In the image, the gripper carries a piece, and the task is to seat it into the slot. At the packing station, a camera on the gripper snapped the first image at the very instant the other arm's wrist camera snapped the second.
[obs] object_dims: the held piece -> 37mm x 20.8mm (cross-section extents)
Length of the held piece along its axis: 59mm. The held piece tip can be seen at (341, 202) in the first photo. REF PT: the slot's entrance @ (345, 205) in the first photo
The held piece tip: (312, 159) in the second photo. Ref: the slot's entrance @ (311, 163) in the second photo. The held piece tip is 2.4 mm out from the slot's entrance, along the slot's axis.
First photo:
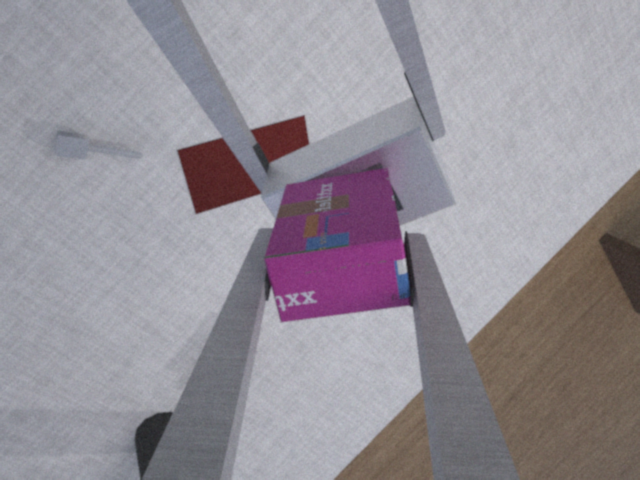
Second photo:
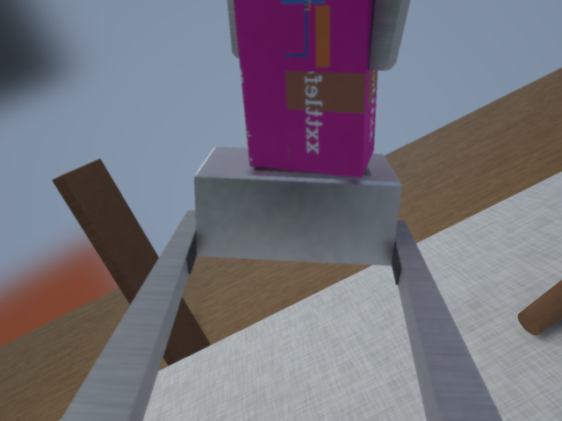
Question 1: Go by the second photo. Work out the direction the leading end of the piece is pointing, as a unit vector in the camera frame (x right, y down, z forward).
[0.06, 0.86, 0.50]
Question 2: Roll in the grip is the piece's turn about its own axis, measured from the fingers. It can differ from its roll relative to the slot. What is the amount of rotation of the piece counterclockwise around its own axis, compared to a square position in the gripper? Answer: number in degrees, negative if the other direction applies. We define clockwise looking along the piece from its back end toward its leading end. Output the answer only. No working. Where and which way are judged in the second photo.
12
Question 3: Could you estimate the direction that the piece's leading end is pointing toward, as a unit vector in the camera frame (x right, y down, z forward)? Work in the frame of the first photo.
[0.05, -0.44, 0.90]
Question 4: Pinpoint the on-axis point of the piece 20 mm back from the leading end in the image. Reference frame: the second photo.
(311, 101)
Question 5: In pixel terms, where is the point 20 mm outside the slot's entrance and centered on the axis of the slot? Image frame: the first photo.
(344, 236)
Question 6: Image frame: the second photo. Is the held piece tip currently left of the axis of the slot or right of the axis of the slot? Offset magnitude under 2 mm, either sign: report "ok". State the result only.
ok
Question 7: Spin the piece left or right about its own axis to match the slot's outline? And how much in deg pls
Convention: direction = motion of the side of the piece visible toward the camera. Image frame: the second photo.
17° right
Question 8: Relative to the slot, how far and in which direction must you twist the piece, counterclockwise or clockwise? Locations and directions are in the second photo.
Twist it 17° counterclockwise.
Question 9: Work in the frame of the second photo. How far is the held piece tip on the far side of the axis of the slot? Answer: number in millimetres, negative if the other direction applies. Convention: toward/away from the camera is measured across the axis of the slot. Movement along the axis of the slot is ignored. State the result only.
-3
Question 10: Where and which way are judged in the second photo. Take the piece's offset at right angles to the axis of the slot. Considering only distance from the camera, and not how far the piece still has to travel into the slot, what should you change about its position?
Move it farther from the camera
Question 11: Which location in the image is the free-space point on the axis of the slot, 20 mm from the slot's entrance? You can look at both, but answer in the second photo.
(315, 104)
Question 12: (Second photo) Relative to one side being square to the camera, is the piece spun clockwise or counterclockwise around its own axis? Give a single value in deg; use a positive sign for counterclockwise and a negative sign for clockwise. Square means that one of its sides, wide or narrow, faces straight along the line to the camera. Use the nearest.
-16
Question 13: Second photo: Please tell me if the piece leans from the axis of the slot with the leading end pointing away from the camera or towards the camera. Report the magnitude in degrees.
8° away
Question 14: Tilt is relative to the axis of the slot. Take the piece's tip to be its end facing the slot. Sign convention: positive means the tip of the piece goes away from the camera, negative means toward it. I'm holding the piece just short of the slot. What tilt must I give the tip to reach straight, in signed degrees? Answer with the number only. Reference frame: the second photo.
-8
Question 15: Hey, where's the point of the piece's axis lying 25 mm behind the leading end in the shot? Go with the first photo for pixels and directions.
(340, 230)
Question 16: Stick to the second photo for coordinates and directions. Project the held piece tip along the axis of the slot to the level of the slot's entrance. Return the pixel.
(312, 166)
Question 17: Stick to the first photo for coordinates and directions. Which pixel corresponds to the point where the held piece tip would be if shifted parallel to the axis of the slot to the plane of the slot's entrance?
(341, 198)
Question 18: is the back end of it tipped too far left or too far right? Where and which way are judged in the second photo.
left
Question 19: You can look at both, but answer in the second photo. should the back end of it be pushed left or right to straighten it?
right
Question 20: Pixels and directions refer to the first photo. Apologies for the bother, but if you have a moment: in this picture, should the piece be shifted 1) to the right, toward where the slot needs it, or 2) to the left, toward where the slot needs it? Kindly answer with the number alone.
1
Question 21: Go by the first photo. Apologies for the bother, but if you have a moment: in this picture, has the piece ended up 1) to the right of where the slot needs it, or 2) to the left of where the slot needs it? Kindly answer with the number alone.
2
